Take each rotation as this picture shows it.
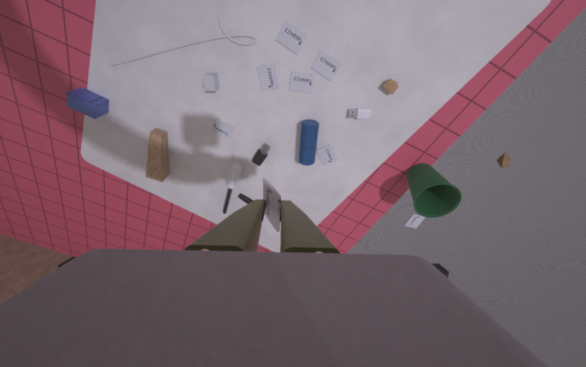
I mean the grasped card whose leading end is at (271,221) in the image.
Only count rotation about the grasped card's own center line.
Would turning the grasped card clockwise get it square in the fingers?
Yes
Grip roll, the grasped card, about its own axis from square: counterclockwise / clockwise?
Counterclockwise
